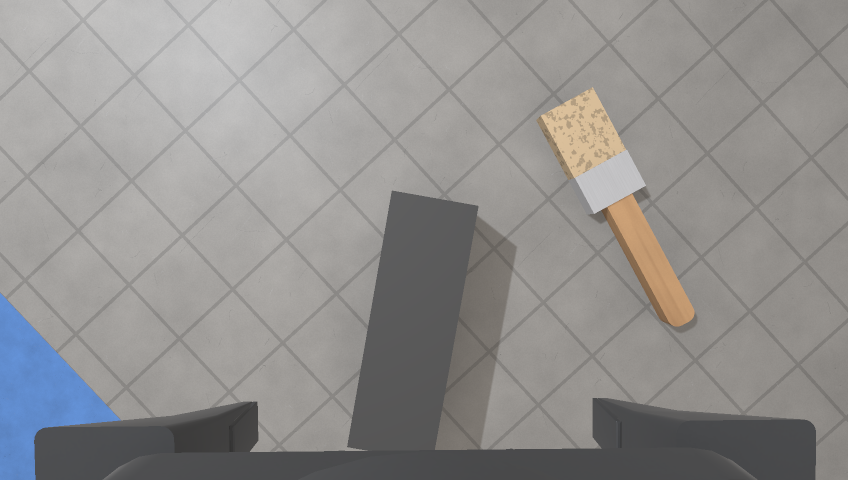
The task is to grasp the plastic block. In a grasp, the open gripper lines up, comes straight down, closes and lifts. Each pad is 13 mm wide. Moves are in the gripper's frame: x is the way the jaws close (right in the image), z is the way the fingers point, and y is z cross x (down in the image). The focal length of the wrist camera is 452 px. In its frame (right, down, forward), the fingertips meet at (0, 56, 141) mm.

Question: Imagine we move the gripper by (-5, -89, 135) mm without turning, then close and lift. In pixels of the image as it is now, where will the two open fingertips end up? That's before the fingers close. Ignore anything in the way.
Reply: (329, 180) and (501, 178)

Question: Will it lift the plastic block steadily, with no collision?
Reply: No
